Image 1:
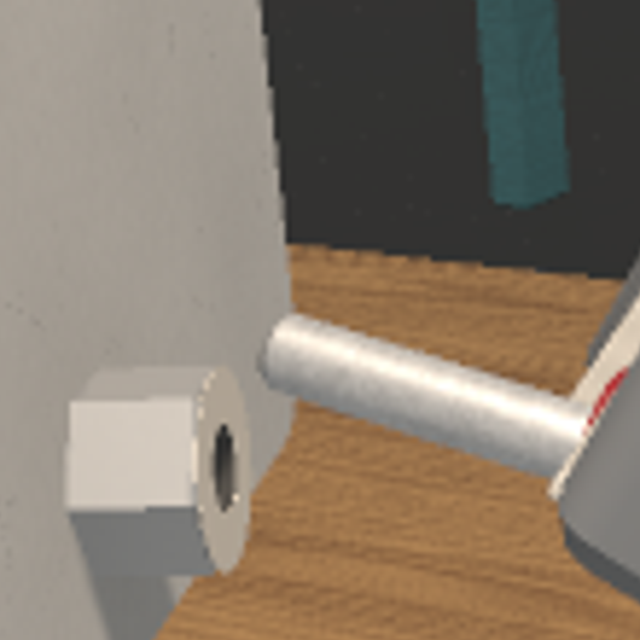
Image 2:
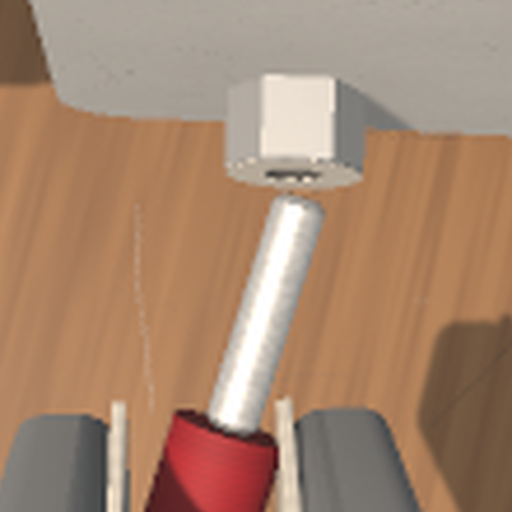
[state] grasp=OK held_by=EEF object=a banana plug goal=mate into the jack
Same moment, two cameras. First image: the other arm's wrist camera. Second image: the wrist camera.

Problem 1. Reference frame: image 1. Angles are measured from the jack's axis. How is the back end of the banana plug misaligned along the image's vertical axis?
Tilted down

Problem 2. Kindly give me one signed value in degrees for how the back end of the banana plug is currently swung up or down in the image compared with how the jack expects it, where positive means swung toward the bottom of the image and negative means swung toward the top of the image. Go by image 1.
+18°

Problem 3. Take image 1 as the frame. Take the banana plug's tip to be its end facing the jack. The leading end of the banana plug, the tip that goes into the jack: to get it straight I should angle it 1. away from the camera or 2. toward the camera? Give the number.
2

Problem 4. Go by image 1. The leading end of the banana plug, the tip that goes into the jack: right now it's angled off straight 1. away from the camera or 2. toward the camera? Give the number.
1

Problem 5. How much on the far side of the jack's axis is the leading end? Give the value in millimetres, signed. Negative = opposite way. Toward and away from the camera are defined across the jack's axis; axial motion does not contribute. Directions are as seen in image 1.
-1.4

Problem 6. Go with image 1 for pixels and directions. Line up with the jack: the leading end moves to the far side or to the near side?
far side
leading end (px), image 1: (272, 348)
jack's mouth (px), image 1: (224, 468)
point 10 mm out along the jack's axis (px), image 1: (419, 462)
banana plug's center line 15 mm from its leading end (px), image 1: (547, 435)
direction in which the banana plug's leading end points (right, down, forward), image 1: [-0.92, -0.28, 0.26]
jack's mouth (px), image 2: (293, 174)
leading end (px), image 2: (302, 198)
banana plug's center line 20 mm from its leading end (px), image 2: (222, 453)
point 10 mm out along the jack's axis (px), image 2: (288, 303)
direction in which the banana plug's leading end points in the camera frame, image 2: [0.30, -0.95, -0.10]
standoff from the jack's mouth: 3.0 mm
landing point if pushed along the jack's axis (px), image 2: (304, 157)
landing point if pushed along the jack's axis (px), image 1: (213, 350)

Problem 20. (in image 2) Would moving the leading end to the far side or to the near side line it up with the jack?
far side

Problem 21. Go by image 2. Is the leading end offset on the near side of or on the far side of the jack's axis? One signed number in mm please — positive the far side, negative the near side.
-6.1

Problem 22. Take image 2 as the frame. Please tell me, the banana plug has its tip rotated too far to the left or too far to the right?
Too far to the right.

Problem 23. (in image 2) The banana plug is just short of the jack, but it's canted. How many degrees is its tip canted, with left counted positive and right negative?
-15°

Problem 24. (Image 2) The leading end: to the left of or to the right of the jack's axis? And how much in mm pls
right, 0.7 mm

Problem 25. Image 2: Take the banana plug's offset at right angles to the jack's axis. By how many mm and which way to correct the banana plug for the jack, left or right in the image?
0.7 mm left
